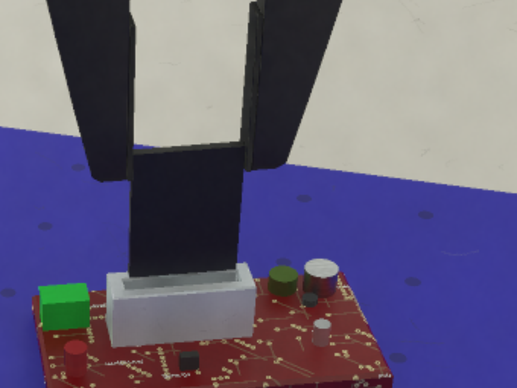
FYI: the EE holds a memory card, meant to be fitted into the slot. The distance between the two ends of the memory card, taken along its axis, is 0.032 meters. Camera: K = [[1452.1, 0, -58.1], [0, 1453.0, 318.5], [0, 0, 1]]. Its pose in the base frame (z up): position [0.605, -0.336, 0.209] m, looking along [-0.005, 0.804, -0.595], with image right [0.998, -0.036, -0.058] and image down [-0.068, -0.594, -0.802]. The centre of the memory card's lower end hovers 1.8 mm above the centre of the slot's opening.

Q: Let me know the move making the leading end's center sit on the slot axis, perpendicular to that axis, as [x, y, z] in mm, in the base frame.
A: [-0.3, -0.6, 0.0]
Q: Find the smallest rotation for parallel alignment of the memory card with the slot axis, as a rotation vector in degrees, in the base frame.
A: [0, 0, 0]
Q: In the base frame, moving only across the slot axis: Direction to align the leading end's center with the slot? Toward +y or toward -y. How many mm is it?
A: 0.6 mm -y
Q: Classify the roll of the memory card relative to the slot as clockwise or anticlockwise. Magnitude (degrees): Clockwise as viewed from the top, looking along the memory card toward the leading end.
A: 0°
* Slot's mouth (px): [180, 279]
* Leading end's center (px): [181, 271]
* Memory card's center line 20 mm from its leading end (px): [185, 195]
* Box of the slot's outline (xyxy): [122, 270, 239, 288]
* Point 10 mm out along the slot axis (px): [182, 242]
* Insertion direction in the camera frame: [0.06, 0.80, 0.60]
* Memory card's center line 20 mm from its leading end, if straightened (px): [185, 195]
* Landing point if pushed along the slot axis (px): [181, 278]
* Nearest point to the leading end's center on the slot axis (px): [181, 273]
